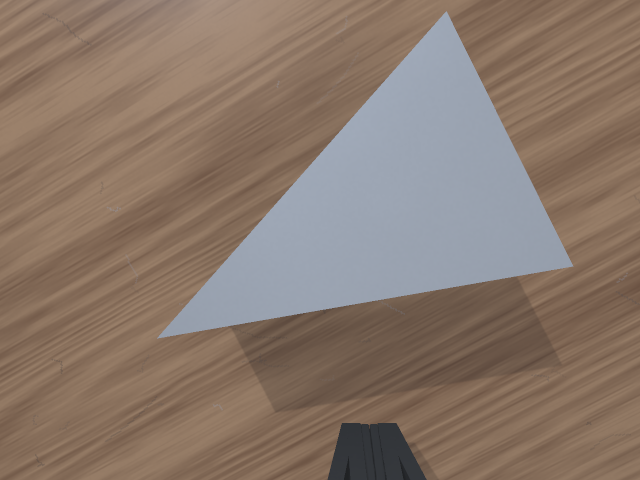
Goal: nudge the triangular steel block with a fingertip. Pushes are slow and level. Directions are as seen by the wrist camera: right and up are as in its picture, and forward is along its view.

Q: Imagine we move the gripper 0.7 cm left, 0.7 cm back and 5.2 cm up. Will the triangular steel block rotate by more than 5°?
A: Yes.
